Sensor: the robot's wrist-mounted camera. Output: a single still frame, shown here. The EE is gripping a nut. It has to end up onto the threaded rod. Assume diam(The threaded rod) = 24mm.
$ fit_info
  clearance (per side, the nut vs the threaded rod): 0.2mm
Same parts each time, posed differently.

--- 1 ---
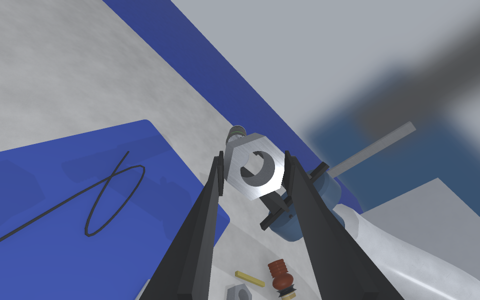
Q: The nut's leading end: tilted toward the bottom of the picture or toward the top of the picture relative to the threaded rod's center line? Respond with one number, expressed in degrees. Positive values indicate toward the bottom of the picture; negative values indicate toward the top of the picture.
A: 0
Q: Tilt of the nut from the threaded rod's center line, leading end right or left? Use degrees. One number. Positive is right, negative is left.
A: -15
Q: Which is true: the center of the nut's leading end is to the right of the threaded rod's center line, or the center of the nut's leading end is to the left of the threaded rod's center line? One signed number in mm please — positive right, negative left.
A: 9
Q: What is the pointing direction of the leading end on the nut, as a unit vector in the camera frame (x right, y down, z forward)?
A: [-0.27, -0.19, 0.94]

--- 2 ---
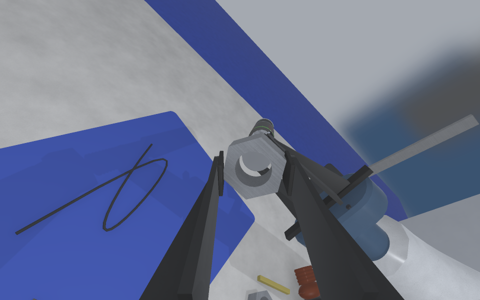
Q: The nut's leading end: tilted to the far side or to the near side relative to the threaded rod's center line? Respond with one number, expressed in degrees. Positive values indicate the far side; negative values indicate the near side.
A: 0
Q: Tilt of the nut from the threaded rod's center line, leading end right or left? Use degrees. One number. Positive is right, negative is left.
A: 0
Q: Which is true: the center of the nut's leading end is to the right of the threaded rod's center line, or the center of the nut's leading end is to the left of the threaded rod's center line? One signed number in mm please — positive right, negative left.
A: 0
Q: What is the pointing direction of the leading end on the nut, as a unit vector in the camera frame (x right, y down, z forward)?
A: [0.14, -0.23, 0.96]

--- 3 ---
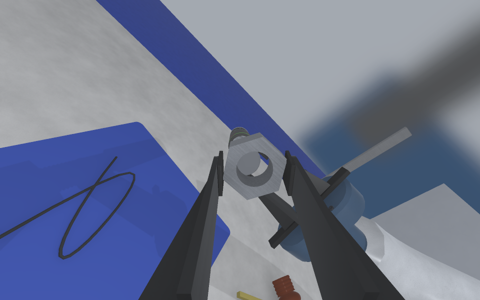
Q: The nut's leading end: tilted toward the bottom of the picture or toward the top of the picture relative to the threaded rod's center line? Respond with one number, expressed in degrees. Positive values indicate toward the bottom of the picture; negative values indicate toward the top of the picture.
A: -3
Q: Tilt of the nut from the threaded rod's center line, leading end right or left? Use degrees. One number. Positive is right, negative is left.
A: 1
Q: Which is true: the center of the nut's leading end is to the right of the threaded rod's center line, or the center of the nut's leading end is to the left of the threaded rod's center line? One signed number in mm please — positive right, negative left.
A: 5
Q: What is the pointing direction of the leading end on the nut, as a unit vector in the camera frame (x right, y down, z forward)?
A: [-0.01, -0.22, 0.98]

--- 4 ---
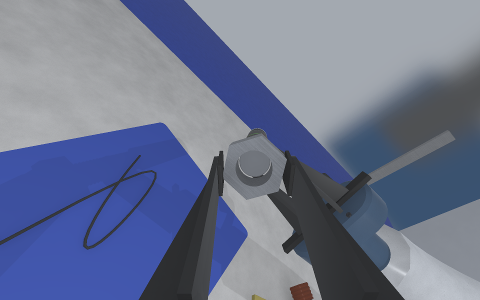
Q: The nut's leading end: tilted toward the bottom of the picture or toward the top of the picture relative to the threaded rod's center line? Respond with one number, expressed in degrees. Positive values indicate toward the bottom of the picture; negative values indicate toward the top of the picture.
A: 0
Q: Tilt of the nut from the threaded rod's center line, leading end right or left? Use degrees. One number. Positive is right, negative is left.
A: 0
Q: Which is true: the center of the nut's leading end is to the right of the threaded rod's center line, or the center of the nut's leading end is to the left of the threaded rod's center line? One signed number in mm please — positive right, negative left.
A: 0
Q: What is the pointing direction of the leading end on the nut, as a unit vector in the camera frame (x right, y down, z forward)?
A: [0.09, -0.16, 0.98]

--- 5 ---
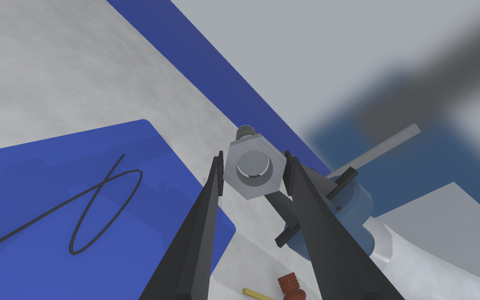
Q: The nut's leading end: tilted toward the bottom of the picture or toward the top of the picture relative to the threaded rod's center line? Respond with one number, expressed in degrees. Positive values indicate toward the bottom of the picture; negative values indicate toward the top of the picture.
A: 1
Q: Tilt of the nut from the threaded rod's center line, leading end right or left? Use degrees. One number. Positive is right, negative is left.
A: 0
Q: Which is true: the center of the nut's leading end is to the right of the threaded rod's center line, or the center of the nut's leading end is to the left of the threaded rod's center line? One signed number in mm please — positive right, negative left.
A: 0
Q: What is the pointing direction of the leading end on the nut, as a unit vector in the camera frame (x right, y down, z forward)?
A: [0.00, -0.17, 0.99]

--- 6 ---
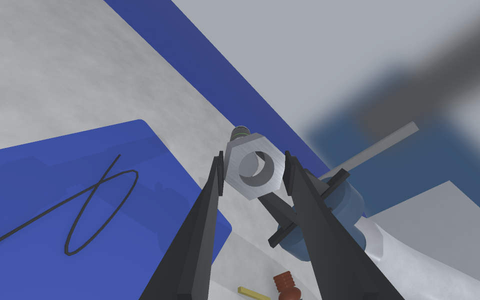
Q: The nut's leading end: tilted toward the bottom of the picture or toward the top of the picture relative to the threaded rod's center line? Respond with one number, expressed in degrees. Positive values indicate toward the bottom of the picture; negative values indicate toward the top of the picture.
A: -1
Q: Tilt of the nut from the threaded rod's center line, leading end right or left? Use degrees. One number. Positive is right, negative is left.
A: -11
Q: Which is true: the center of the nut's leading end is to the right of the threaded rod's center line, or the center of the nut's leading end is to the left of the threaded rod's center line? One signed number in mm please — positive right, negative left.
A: 4
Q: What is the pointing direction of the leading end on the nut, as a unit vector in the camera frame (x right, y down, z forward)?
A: [-0.20, -0.20, 0.96]
